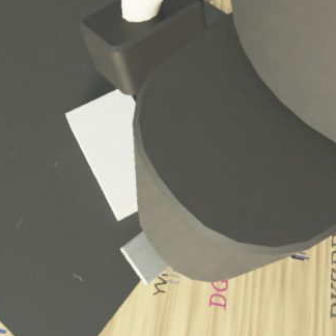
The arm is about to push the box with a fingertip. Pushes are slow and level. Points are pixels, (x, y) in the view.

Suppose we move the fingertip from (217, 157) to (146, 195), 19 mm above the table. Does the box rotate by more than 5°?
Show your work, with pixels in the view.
In the view, it goes mostly left.
The center of mass is at (121, 151).
The push's line passes below the center of mass.
Pushing left, below the center of mass, turns it clockwise.
Answer: Yes.
